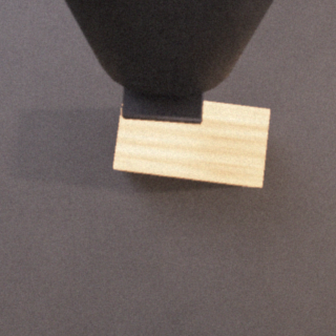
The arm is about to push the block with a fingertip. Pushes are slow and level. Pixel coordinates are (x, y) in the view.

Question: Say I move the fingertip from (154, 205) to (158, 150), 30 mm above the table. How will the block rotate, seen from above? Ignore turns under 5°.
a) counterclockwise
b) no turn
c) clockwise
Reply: c

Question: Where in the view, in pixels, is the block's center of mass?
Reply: (189, 143)
